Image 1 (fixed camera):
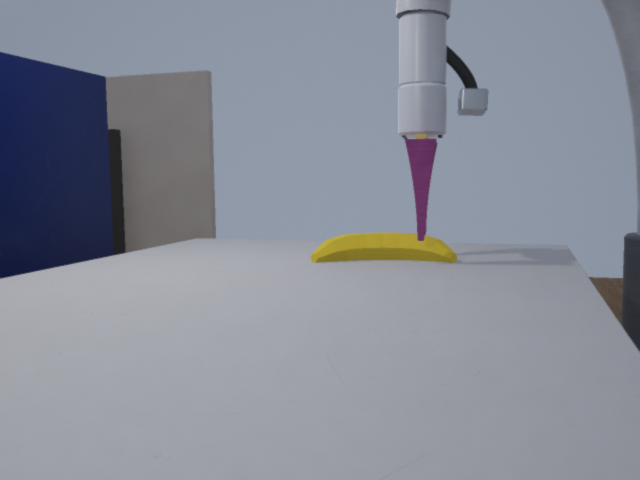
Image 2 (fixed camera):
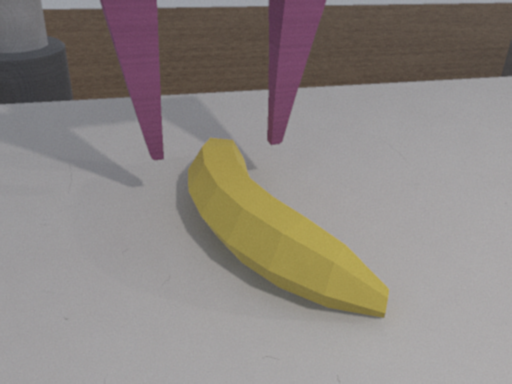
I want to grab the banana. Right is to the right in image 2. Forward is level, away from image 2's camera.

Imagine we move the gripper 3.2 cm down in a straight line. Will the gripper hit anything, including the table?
Yes
